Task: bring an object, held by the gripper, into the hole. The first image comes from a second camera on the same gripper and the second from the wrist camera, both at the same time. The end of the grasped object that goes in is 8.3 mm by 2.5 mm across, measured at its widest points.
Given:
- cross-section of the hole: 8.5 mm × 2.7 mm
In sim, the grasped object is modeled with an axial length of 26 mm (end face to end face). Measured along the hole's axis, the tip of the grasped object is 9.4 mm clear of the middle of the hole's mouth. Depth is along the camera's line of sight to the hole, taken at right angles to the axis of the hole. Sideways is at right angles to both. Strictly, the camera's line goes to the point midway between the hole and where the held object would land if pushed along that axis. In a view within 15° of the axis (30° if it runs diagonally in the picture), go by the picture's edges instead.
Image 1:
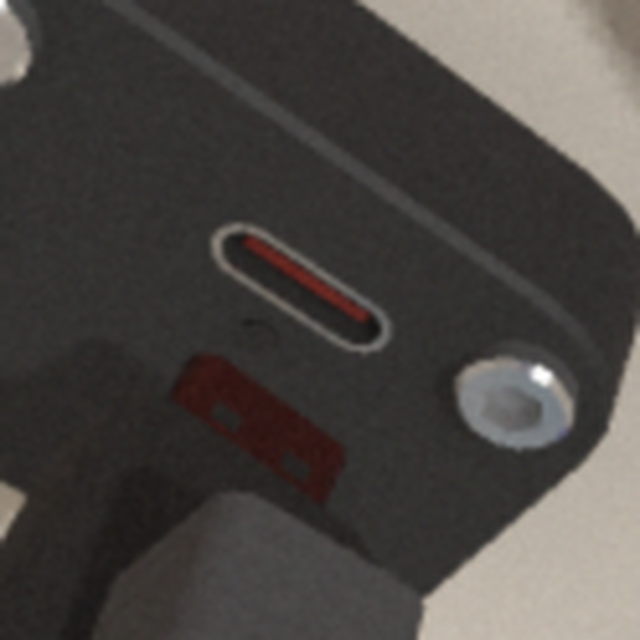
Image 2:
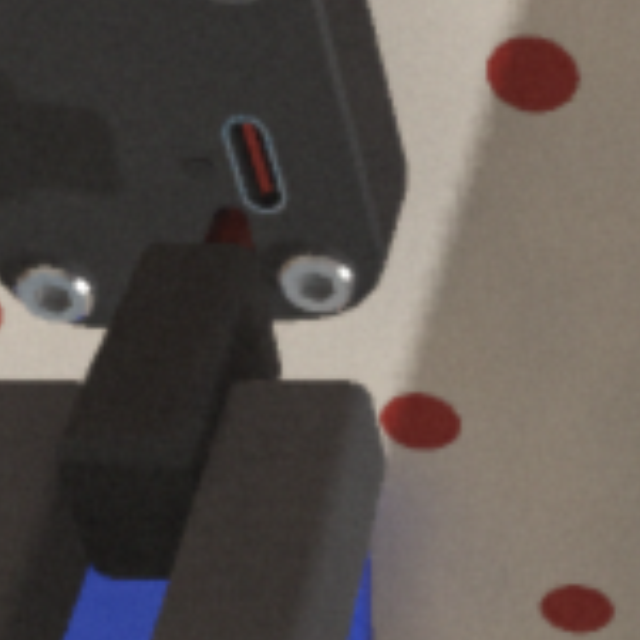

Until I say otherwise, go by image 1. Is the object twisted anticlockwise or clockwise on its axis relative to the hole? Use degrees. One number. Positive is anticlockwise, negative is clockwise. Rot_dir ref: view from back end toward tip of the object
-3

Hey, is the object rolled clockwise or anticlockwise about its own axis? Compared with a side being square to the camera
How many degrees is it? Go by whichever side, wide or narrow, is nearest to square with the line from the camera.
15° clockwise

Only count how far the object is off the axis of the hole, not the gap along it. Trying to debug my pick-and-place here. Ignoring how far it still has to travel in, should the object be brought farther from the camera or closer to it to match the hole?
Farther

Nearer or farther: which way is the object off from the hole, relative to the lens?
Nearer

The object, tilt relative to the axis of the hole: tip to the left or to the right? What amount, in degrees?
2° right

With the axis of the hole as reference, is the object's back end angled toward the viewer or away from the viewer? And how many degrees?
1° toward
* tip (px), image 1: [268, 410]
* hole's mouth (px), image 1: [302, 289]
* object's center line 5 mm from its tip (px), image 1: [232, 479]
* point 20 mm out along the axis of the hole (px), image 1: [170, 570]
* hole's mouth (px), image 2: [255, 165]
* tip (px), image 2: [238, 250]
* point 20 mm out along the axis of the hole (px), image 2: [185, 342]
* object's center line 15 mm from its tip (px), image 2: [184, 387]
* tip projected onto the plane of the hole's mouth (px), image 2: [268, 171]
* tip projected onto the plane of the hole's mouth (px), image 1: [325, 287]
